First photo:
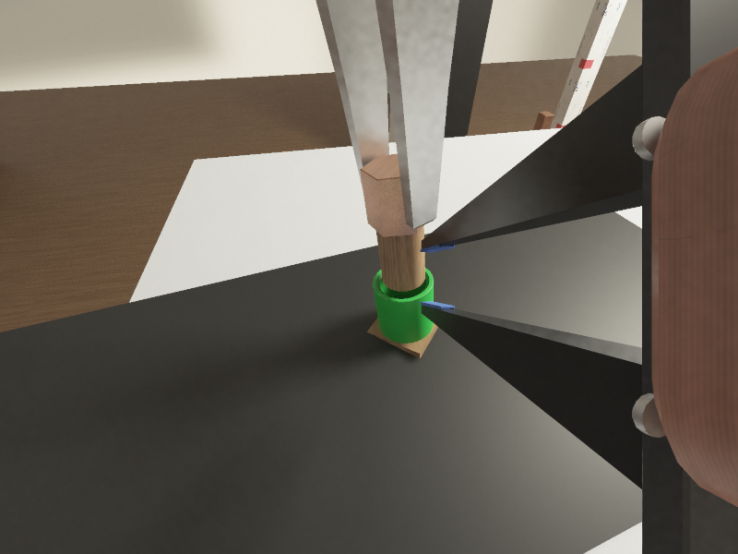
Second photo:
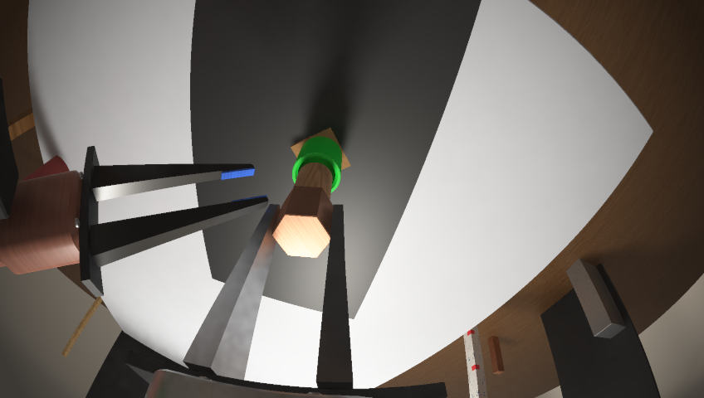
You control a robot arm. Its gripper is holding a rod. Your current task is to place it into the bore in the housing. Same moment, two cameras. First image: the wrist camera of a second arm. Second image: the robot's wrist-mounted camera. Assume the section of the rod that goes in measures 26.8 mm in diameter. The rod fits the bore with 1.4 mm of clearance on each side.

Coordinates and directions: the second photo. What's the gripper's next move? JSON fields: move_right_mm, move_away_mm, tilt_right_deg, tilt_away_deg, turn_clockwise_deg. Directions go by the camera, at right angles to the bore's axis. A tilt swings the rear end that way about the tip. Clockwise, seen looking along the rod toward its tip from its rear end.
{"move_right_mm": 0.3, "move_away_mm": -0.7, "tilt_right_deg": 0, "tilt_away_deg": 0, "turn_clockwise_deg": 0}
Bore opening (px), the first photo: (402, 280)
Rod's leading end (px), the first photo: (403, 278)
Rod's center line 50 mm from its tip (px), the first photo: (398, 208)
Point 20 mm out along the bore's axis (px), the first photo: (400, 255)
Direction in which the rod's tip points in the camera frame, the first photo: [0.13, 0.76, 0.64]
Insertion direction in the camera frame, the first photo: [0.13, 0.76, 0.64]
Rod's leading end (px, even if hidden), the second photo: (315, 177)
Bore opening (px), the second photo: (316, 175)
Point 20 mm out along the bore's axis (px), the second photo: (313, 188)
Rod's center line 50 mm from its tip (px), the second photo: (306, 213)
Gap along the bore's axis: 1.2 mm
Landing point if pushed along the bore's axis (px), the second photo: (315, 176)
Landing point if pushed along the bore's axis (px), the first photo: (403, 280)
